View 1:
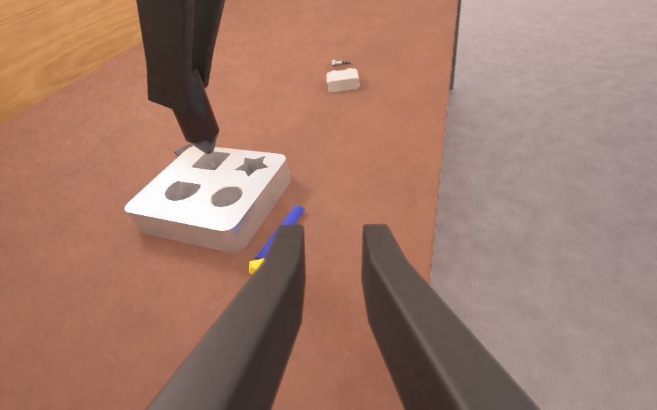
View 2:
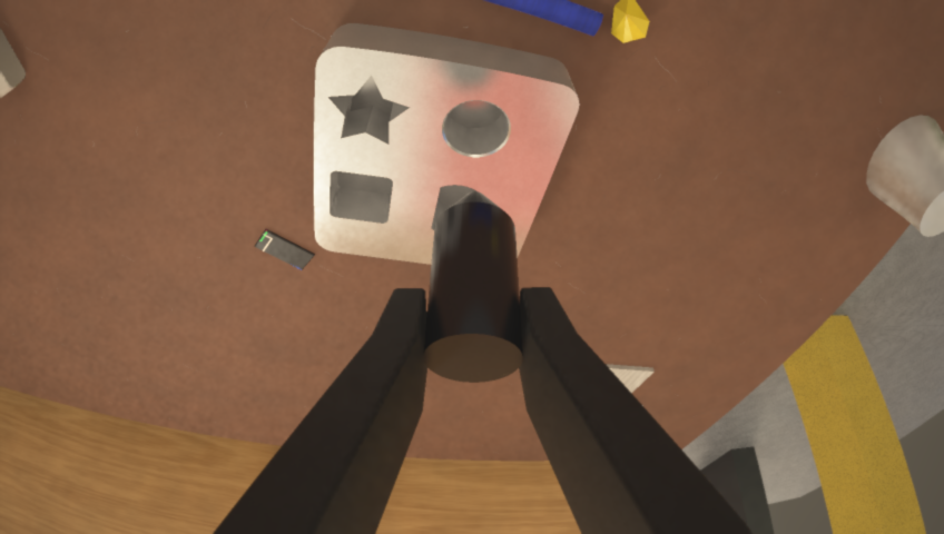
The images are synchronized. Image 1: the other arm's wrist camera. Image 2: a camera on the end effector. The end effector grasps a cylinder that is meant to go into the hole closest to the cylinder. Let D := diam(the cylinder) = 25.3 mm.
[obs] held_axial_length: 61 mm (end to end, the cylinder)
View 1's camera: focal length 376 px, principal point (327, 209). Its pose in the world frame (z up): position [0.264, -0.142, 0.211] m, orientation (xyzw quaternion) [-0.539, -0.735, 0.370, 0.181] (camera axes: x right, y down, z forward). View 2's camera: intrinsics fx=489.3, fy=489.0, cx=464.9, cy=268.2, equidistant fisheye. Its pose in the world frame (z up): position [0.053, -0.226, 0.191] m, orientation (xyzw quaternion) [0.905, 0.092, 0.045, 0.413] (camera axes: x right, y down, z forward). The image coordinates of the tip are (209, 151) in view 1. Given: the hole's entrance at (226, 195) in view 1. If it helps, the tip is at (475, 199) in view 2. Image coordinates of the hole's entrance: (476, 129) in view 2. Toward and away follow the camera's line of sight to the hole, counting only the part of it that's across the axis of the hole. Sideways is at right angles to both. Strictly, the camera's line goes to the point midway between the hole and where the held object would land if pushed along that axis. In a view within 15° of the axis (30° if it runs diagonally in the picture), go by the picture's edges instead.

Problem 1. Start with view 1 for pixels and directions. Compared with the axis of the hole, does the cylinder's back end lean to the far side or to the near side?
far side

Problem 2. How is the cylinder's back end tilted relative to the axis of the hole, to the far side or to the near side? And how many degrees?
far side, 1.8°

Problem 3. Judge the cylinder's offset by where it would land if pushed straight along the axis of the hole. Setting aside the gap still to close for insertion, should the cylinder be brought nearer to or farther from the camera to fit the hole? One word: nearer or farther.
nearer

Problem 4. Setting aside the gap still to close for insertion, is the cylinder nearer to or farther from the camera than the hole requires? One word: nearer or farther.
farther
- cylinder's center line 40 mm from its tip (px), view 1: (189, 101)
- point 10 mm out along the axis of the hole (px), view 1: (222, 186)
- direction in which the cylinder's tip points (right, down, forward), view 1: [0.14, 0.76, 0.64]
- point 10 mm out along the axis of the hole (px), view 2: (477, 143)
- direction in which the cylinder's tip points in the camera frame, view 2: [0.02, -0.77, 0.64]
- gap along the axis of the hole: 42.7 mm
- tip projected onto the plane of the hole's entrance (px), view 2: (473, 129)
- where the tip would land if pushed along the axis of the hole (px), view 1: (226, 194)
